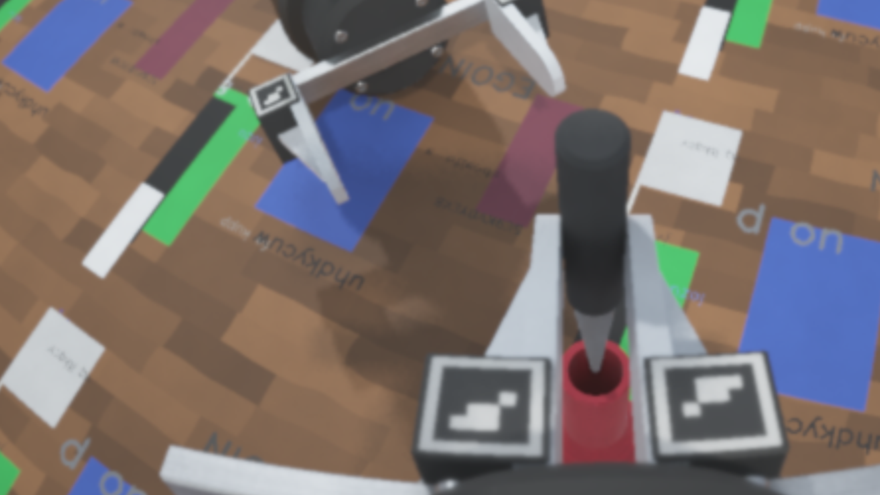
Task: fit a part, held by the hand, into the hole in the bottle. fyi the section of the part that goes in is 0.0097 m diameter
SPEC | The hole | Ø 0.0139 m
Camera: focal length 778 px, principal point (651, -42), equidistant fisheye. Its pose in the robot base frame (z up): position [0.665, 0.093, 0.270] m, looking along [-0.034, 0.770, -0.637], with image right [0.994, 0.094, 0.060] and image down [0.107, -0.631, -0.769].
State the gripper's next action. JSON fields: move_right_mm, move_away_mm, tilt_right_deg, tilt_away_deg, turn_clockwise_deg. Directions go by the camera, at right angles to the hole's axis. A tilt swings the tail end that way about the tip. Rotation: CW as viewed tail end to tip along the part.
{"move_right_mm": 0.0, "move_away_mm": -0.3, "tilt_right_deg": 0, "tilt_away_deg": 0, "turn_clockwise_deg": 0}
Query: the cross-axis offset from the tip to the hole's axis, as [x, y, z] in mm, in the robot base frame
[0.1, -0.2, 0.0]
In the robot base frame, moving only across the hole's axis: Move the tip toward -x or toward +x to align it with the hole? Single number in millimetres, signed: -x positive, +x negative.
-0.1
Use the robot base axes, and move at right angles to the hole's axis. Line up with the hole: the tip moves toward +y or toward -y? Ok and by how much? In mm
0.2 mm -y
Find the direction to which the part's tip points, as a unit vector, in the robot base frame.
[0.01, 0.00, -1.00]
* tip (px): (595, 368)
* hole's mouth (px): (595, 370)
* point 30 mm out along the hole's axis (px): (595, 324)
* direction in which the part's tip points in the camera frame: [-0.05, 0.77, 0.64]
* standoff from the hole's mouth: 0.9 mm
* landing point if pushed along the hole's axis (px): (595, 369)
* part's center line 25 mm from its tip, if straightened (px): (595, 330)
